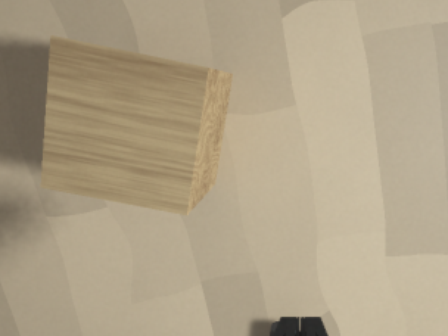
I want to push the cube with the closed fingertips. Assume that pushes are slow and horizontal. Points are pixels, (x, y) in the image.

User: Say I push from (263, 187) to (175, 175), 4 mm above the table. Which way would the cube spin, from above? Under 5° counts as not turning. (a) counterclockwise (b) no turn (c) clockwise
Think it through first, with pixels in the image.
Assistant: In the image, it goes mostly left.
The center of mass is at (148, 123). Projected to the push's height, it's at (165, 120).
The push's line passes below the center of mass.
Pushing left, below the center of mass, turns it clockwise.
Answer: c
